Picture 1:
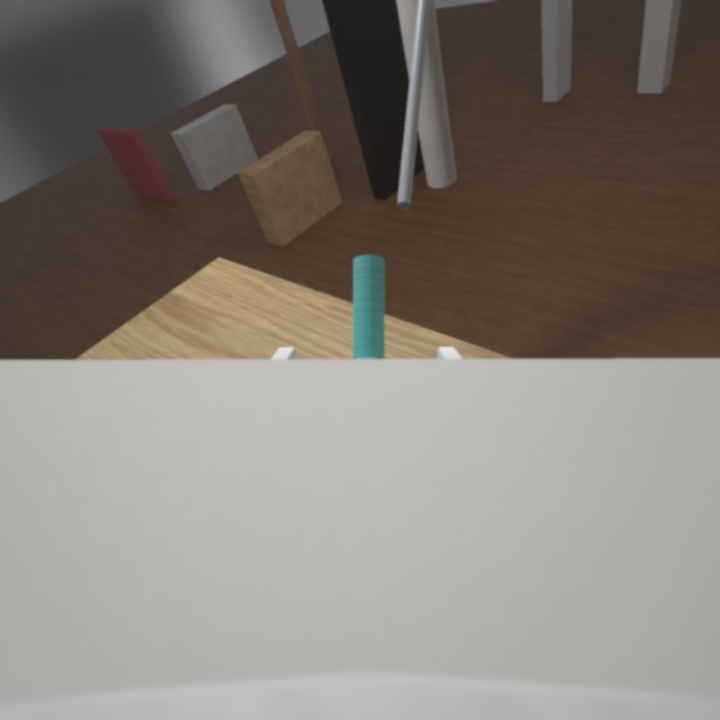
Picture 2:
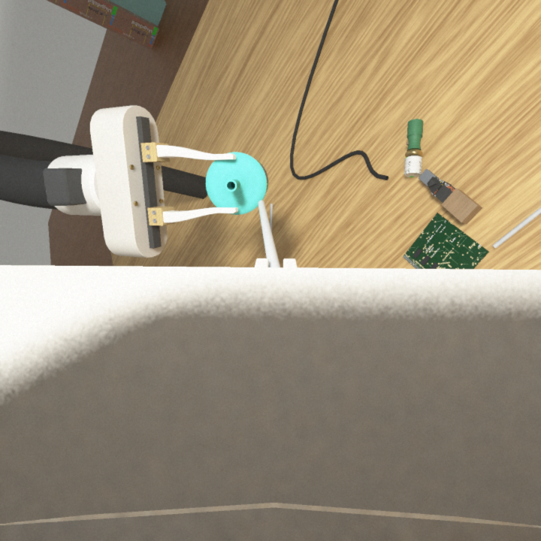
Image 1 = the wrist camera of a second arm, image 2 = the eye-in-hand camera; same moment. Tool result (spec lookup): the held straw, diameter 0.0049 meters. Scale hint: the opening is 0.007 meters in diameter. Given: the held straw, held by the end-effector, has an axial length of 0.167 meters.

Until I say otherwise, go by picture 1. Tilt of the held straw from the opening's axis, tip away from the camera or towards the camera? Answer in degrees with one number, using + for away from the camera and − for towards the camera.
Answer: -4

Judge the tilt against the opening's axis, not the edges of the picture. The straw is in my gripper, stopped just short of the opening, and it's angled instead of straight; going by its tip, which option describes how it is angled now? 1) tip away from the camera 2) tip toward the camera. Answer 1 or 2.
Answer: 2
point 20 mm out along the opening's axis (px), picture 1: (369, 199)
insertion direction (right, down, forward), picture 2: [0.00, -0.25, 0.97]
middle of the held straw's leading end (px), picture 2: (261, 203)
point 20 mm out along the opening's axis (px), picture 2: (228, 186)
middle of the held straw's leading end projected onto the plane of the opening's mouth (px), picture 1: (404, 284)

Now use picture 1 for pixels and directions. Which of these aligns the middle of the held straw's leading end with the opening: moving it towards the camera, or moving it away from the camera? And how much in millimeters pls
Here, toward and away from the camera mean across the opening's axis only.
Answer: towards, 26.3 mm

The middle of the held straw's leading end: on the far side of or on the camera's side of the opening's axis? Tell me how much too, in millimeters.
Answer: far side, 26.3 mm
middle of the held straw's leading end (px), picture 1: (403, 205)
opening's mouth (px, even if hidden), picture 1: (369, 260)
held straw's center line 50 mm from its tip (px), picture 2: (264, 217)
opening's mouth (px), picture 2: (231, 185)
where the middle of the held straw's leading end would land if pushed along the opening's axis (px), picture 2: (262, 200)

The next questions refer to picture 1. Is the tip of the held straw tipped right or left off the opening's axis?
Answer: left

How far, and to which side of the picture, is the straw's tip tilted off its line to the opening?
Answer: 5° to the left
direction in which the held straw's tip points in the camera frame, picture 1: [-0.10, 0.97, -0.21]
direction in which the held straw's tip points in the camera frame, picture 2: [-0.08, -0.34, 0.94]

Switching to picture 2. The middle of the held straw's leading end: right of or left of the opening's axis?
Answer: right

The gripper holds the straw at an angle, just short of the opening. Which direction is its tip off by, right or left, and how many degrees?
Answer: Left, 4 degrees

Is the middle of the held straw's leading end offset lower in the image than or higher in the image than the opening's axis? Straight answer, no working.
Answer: lower
